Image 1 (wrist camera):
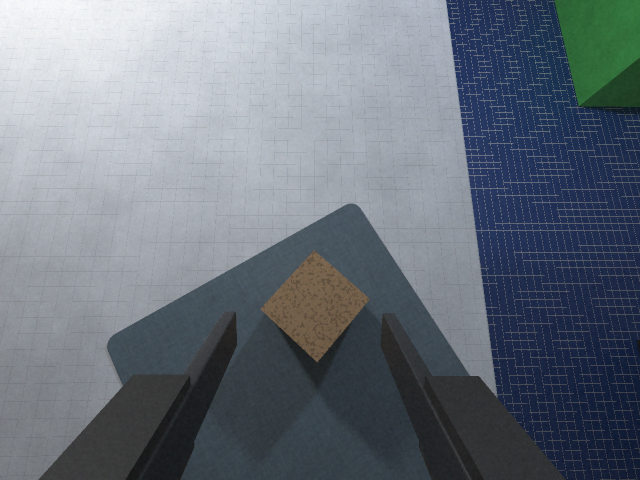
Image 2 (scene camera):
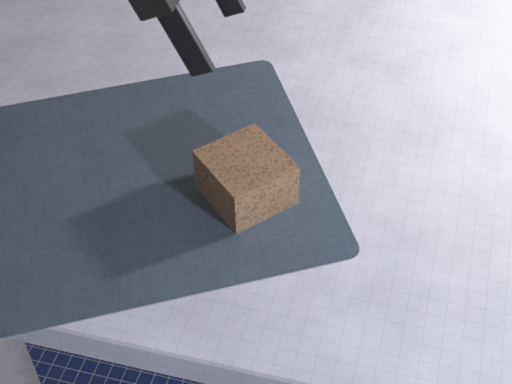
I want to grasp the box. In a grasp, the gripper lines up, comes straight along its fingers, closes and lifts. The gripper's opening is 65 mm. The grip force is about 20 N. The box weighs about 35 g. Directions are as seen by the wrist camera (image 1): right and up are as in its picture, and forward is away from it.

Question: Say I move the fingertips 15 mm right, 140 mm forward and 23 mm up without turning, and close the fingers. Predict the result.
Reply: A finger hits the box on the way in.
